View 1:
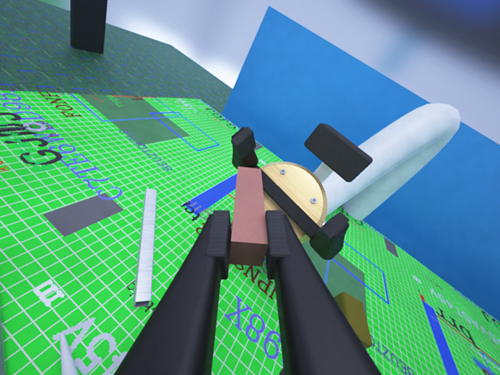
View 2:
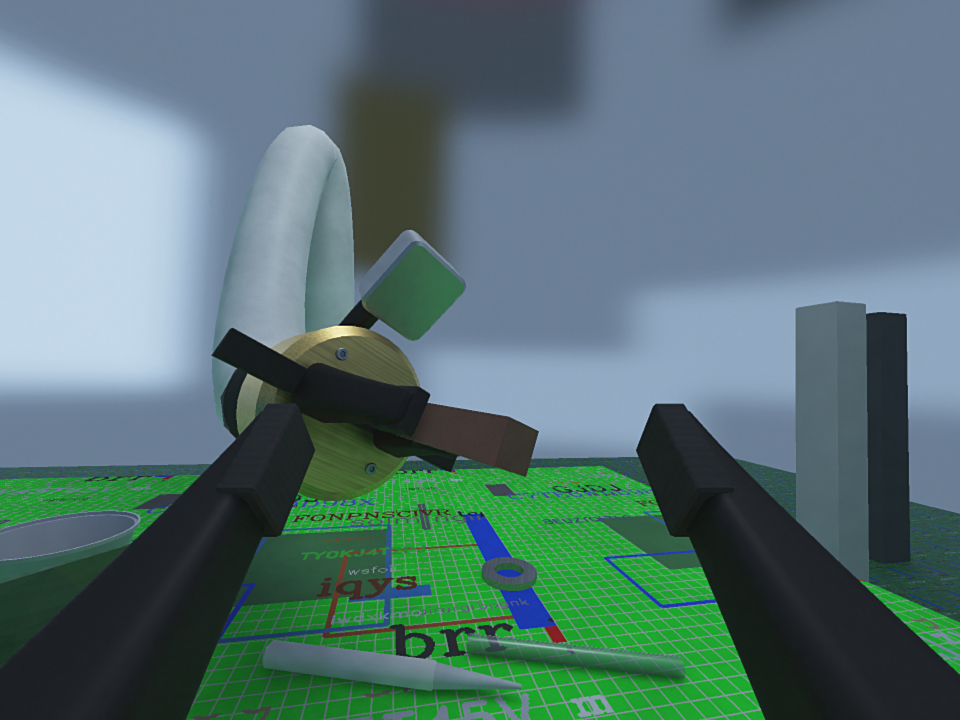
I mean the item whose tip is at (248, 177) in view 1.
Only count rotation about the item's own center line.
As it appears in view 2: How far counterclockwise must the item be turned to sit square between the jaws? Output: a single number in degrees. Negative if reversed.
-7
